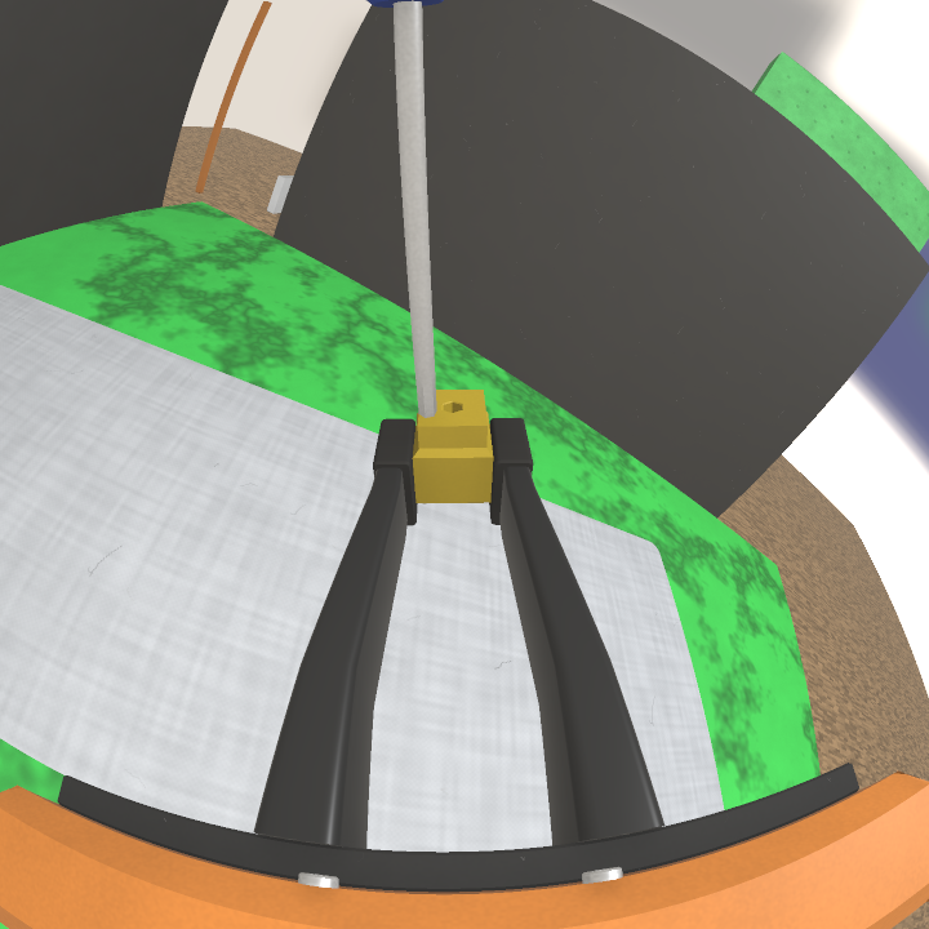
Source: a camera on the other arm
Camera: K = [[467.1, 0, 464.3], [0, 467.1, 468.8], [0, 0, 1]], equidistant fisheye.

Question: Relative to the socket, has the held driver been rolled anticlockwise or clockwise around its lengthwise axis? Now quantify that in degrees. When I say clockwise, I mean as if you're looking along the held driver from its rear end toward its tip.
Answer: Unclear from this view: somewhere between 39 degrees clockwise and 7 degrees clockwise. I'd look again from closer, or from another side.
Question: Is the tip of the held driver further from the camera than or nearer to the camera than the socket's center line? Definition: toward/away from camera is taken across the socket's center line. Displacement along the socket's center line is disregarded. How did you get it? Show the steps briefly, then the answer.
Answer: Tip at x=428, y=412, socket at x=452, y=406
Gap along the axis ≈ 0.4 mm
Pushed straight in, it lands at x=428, y=414
Its miss has a component of 7.0 px nearer to the camera
Scale that way ≈ 2.26 px/mm
Offset = 7.0 / 2.26 = 3.1 mm
=> nearer
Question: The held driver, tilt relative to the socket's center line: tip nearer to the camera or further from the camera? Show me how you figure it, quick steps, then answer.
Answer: If it were straight, the held driver would be seen about 58° from end-on
It's seen about 48° from end-on
Its rear end leans 58 - 48 = 10° nearer to the camera, so its tip points further from the camera
=> further
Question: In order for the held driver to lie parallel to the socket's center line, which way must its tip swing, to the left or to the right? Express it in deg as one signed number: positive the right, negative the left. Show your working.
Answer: Tip at x=428, y=412
50 mm back along its center line: x=414, y=198
If it were straight, that would be at x=420, y=190
The difference has a component of 4.5 px to the left
At about 5.6 px/mm, that's 4.5 / 5.6 = 0.8 mm
Its rear end leans asin(0.8 / 50) = 1° that way, so its tip points to the right
=> -1
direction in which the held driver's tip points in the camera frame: [0.00, 0.66, 0.75]
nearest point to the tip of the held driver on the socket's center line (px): x=452, y=405
